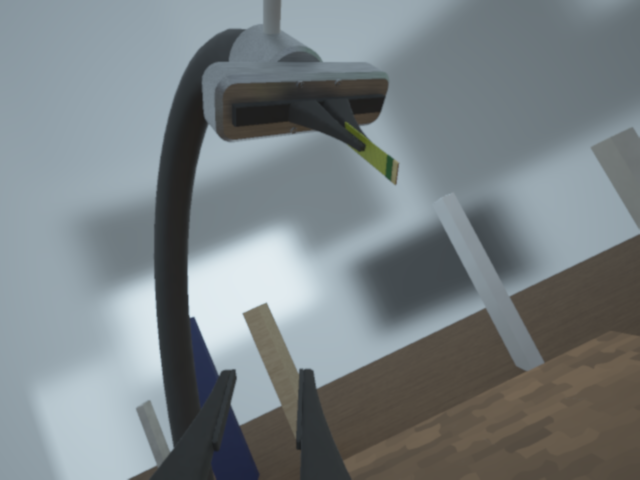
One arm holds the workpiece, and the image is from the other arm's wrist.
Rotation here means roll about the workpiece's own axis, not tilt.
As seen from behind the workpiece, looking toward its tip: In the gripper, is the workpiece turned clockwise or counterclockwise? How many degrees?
18.6 degrees clockwise
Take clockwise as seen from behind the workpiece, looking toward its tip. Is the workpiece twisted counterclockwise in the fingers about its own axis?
No
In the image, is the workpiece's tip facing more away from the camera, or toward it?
Toward
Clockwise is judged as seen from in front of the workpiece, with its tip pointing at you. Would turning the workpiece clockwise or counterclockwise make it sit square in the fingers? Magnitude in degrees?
18.6 degrees clockwise
